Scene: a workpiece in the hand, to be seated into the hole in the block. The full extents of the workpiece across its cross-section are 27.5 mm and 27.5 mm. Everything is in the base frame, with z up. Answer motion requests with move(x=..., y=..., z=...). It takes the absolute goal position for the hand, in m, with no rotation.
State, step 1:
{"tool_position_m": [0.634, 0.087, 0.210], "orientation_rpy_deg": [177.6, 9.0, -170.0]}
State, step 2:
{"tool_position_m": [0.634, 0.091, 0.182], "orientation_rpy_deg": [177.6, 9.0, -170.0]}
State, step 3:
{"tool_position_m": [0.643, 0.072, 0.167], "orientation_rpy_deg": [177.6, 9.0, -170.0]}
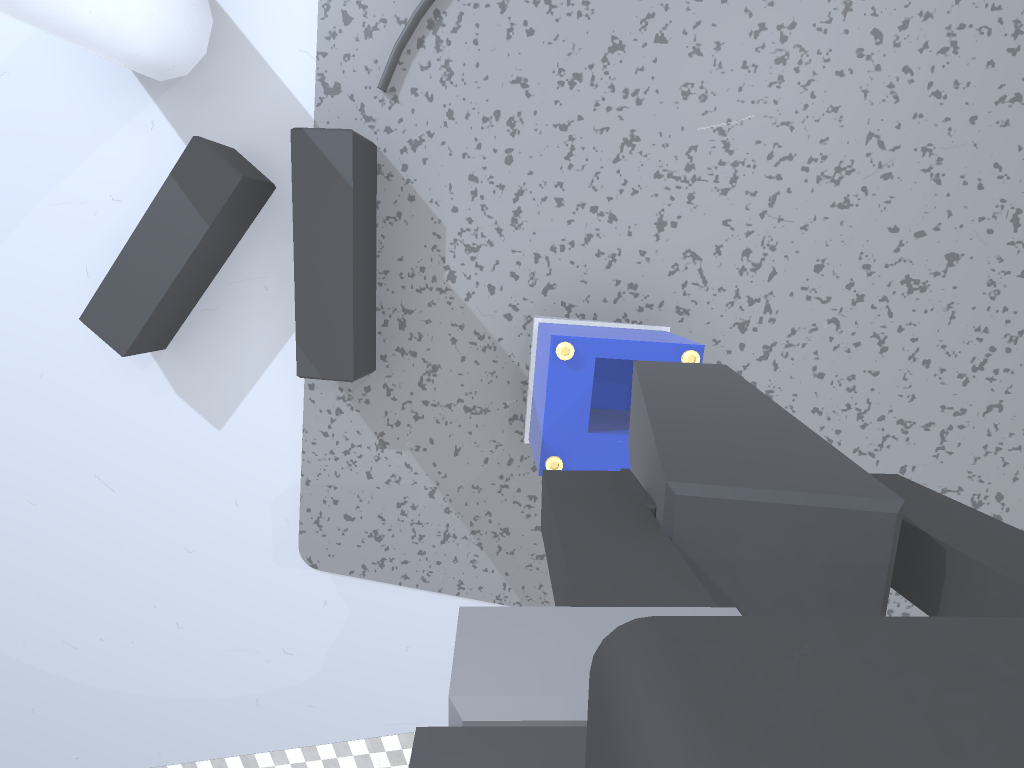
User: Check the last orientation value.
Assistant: [177.6, 9.0, -170.0]
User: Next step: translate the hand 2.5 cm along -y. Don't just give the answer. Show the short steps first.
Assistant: Now at [0.643, 0.072, 0.167]
Move by [0.000, -0.025, 0.000]
x: 0.643 + 0.000 = 0.643
y: 0.072 - 0.025 = 0.047
z: 0.167 + 0.000 = 0.167
=> move(x=0.643, y=0.047, z=0.167)
